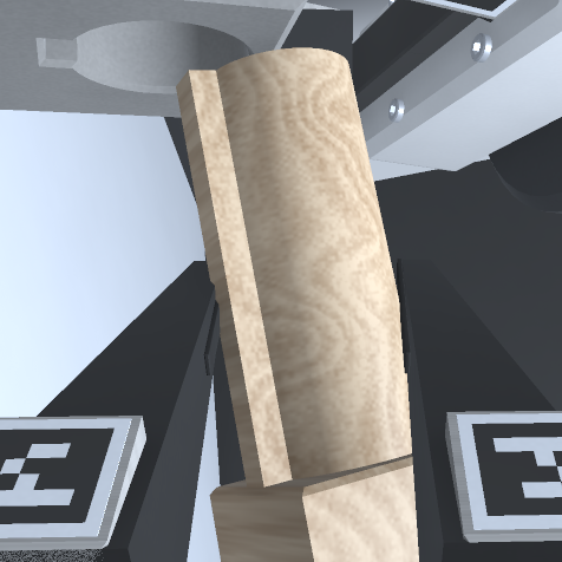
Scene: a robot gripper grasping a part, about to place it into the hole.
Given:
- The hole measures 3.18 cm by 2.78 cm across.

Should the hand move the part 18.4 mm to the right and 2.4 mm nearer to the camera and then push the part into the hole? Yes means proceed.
No. That move goes the wrong way. Swing the part's rear end 8° to the left, pivoting on its tip. Roll it 11° anticlockwise, as seen from its rear end. Shift the part 18.4 mm to the left and 2.4 mm nearer to the camera. Then push it straight in.
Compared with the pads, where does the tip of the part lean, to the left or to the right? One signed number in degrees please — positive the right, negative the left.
-11
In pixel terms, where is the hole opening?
[162, 60]
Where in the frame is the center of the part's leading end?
[276, 80]
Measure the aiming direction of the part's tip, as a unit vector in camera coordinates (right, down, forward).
[-0.21, -0.97, 0.16]
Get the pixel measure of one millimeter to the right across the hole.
6.3
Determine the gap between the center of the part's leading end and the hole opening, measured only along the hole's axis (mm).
2.4 mm
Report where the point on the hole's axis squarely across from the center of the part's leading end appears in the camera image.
[163, 74]
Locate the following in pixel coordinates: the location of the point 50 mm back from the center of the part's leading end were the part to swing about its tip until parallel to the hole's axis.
[292, 379]
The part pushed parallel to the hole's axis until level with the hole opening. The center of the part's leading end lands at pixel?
[275, 66]
